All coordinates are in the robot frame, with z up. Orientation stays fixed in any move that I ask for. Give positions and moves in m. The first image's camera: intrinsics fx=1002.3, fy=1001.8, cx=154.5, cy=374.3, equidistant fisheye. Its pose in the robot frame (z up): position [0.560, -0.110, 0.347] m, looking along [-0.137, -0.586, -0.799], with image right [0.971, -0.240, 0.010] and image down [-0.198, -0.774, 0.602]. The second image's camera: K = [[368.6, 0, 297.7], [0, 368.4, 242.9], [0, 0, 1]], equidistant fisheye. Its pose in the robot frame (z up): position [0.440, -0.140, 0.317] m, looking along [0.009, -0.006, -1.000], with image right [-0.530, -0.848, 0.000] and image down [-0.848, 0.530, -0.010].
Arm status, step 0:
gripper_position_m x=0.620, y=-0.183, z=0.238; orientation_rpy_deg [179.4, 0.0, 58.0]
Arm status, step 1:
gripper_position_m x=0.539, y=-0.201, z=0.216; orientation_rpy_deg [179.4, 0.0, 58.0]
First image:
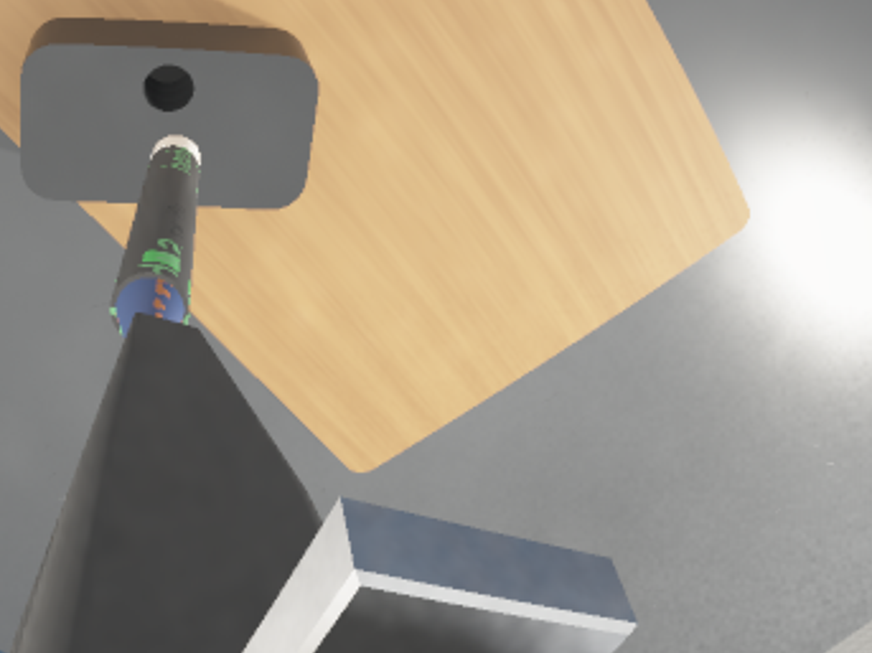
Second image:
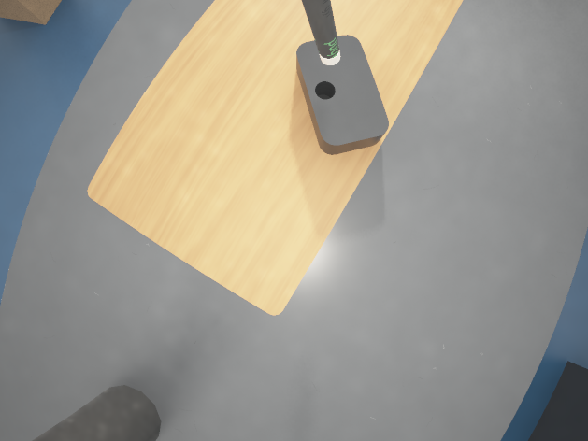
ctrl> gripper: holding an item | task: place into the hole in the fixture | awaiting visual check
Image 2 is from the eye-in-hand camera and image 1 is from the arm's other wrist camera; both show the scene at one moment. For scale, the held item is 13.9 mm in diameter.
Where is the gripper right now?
x=0.539, y=-0.201, z=0.216
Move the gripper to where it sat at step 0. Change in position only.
x=0.081, y=0.018, z=0.022
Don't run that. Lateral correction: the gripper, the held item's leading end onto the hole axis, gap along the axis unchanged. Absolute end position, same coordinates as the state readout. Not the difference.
x=0.538, y=-0.201, z=0.216
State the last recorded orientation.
[179.4, 0.0, 58.0]
